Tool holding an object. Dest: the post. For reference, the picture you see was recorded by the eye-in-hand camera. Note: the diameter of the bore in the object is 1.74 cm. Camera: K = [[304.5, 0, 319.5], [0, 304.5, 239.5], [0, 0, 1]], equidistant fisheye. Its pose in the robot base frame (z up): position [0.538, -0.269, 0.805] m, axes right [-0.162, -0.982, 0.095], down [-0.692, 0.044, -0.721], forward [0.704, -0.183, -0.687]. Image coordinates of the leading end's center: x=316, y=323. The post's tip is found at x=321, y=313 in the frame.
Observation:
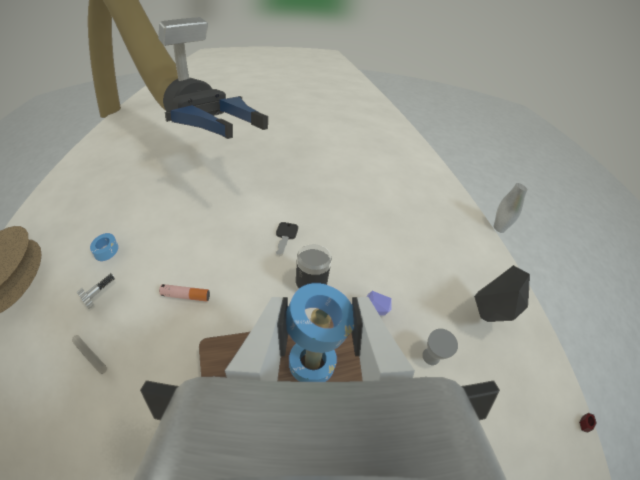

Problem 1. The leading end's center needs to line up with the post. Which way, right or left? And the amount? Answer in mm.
right, 1.8 mm
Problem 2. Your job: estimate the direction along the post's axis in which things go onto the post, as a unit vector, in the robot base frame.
[0.00, 0.00, -1.00]
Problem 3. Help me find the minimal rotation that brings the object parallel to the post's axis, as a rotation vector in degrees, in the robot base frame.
[-12, 2, 0]
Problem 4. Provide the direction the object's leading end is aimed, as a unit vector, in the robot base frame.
[0.04, 0.22, -0.98]
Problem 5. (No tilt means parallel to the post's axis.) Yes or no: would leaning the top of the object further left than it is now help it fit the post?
yes
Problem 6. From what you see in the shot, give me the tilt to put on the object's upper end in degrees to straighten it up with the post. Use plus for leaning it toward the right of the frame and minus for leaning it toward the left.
-13°
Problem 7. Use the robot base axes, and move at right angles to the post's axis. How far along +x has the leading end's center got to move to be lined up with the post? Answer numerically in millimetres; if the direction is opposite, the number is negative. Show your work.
Move right ≈ 1.8 mm, along [-0.31, -0.95, 0.00]
Move farther from the camera ≈ 8.9 mm, along [0.95, -0.31, 0.00]
x: 1.8 × -0.31 + 8.9 × 0.95 = 7.9 mm
Answer: +7.9
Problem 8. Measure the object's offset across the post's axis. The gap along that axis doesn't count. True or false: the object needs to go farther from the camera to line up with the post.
True
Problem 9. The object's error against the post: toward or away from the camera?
Toward
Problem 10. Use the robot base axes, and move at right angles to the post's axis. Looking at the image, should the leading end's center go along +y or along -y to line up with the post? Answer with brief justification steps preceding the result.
Move right ≈ 1.8 mm, along [-0.31, -0.95, 0.00]
Move farther from the camera ≈ 8.9 mm, along [0.95, -0.31, 0.00]
y: 1.8 × -0.95 + 8.9 × -0.31 = -4.5 mm
Answer: -y
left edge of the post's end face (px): x=315, y=312
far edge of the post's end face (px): x=322, y=308
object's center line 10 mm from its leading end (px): x=323, y=312
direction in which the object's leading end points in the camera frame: [-0.31, 0.68, 0.66]
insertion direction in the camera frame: [-0.10, 0.72, 0.69]
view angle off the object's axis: 35°
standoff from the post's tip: 4.7 mm
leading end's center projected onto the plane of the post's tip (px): x=315, y=328
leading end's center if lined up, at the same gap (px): x=322, y=308
